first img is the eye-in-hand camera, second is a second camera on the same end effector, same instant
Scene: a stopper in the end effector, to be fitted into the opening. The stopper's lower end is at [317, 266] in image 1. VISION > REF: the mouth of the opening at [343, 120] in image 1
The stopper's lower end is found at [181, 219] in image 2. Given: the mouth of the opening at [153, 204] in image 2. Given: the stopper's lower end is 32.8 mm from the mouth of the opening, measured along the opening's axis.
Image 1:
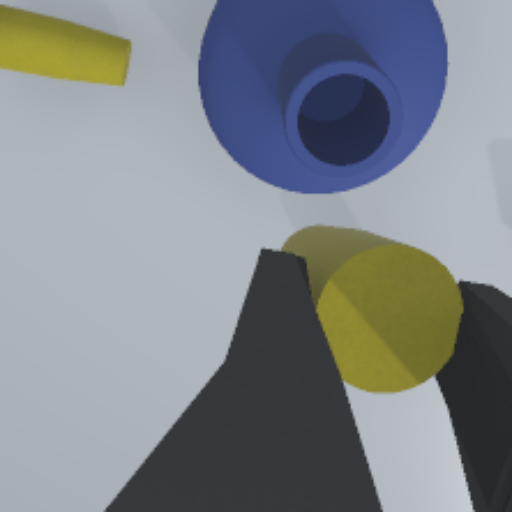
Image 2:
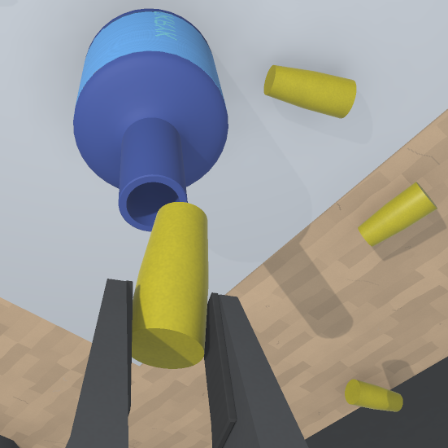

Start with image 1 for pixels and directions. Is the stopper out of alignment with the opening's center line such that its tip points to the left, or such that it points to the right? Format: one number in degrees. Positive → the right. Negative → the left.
-12
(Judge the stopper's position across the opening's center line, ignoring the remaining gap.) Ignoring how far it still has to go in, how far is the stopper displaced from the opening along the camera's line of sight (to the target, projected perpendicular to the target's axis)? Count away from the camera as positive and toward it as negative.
+15.0 mm
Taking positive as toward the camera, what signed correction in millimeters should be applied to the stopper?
+15.0 mm
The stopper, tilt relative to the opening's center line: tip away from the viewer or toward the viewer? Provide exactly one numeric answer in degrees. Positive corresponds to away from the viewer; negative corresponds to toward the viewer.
+9
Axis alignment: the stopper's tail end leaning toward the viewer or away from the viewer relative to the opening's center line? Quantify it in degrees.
9° toward
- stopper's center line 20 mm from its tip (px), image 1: [346, 288]
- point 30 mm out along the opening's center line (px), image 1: [361, 160]
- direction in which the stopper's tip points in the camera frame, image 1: [-0.12, -0.20, 0.97]
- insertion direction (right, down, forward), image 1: [0.03, -0.42, 0.91]
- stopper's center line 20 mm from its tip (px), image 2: [173, 277]
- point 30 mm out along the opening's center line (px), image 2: [154, 261]
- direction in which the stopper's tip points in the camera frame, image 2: [0.12, -0.77, 0.62]
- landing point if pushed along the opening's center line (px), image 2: [176, 159]
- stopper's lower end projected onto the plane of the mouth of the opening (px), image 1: [305, 206]
